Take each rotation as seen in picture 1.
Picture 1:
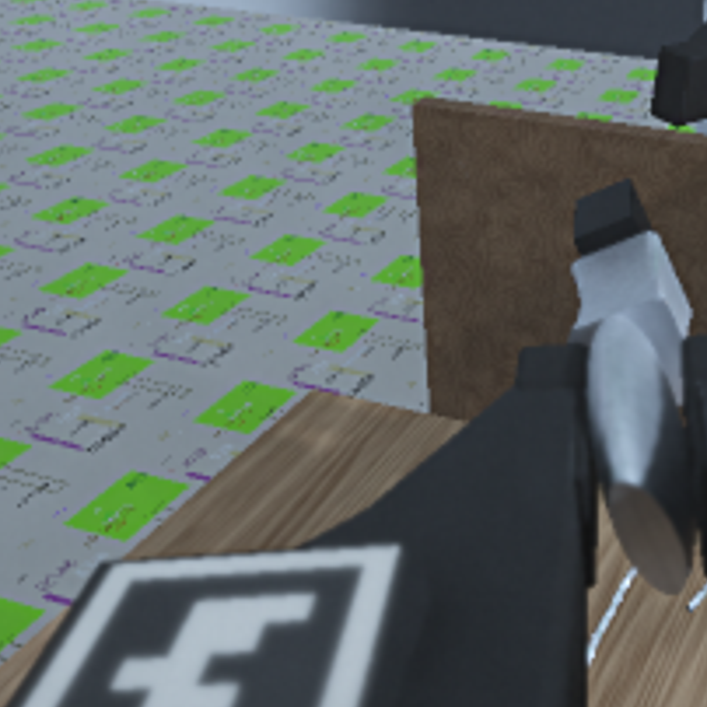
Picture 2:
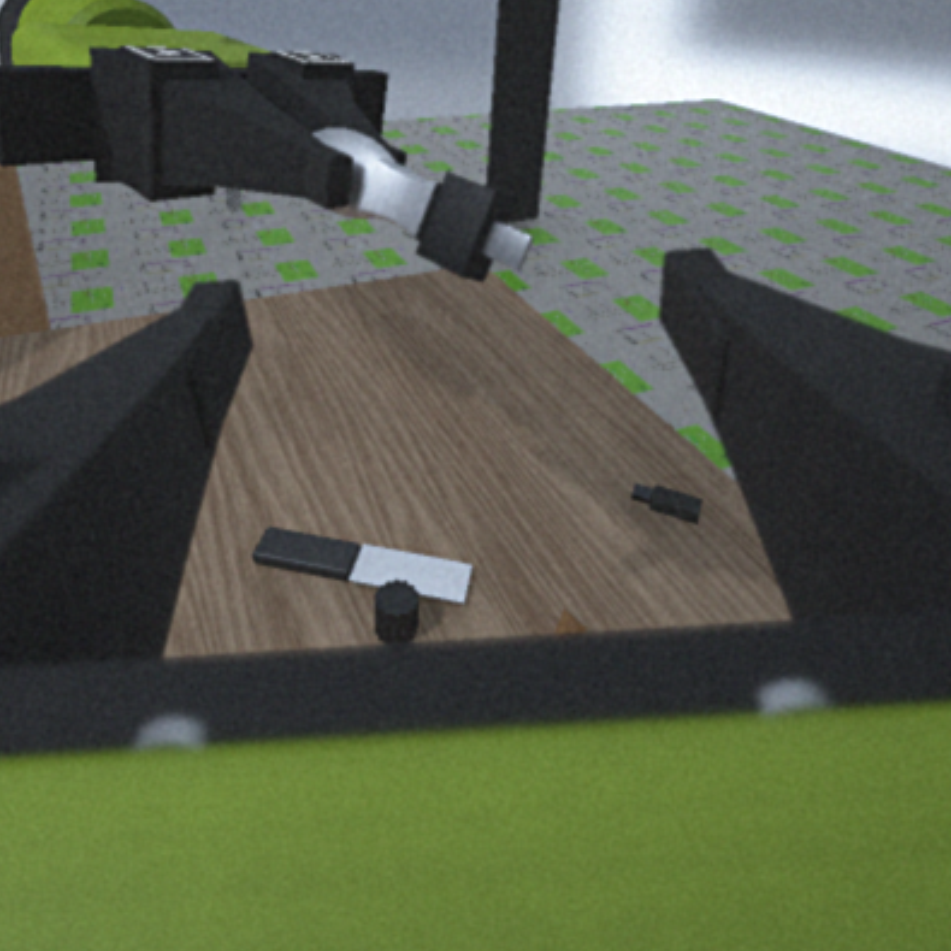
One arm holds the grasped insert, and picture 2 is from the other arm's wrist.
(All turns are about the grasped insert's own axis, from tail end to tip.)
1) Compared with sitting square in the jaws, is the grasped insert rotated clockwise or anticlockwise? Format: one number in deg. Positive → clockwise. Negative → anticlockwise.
-19
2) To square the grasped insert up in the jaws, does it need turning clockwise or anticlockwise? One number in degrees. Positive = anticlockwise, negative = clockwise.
-19
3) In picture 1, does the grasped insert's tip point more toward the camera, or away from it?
away
